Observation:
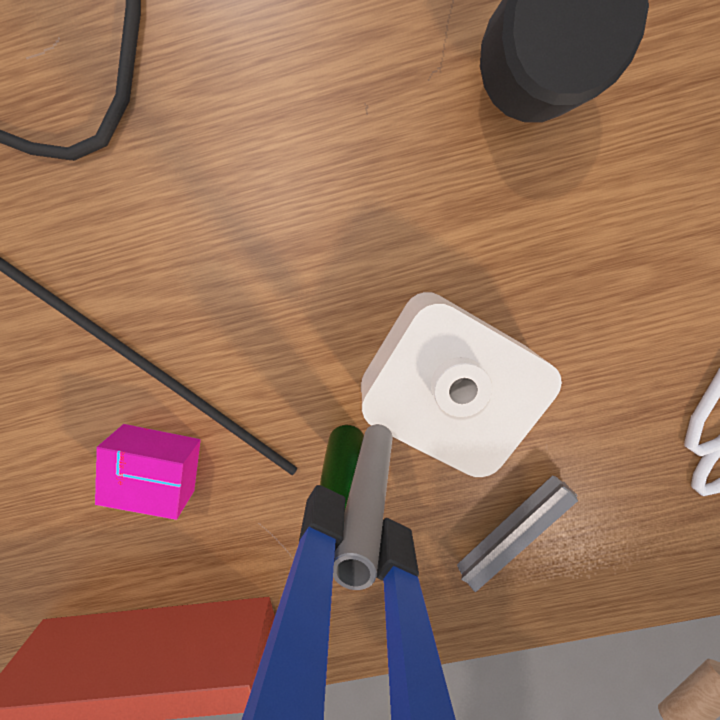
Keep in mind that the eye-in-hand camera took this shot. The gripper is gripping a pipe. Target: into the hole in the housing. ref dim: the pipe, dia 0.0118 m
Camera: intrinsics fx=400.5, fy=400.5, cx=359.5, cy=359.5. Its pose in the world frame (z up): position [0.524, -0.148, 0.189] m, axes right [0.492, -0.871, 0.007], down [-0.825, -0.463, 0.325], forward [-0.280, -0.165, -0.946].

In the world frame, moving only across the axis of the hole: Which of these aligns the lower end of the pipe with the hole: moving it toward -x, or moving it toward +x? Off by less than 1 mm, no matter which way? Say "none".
+x

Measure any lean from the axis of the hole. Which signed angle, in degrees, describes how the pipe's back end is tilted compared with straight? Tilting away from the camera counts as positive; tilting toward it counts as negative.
-3.6°

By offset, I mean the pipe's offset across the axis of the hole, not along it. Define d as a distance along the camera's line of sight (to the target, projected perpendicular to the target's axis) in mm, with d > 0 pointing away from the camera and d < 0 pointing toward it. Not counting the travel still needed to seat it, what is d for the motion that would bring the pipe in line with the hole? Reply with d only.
-6

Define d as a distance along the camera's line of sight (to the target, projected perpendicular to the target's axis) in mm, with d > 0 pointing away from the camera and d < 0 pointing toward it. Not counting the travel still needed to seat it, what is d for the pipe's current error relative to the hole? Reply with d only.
6

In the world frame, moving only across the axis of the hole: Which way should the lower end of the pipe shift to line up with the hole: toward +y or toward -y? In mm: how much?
-y, 21 mm

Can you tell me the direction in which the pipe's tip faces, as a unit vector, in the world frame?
[0.05, -0.13, -0.99]

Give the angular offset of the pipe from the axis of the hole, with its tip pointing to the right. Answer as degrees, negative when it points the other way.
7.3

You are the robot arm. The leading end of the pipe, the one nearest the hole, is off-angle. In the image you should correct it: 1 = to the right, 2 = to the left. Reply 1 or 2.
2

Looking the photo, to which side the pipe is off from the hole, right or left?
Left

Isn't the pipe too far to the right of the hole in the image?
No

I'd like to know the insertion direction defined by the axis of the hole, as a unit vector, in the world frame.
[0.00, 0.00, -1.00]

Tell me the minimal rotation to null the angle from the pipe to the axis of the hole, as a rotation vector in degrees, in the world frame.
[8, 3, 0]

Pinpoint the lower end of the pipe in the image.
(378, 436)

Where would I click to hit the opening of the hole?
(463, 391)

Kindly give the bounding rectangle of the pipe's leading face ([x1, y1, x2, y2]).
[364, 424, 392, 449]

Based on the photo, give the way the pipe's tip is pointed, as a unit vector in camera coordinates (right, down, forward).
[0.13, -0.31, 0.94]

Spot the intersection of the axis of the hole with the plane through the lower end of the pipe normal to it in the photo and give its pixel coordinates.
(466, 395)

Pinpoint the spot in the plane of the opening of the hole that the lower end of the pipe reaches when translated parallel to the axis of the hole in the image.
(377, 431)
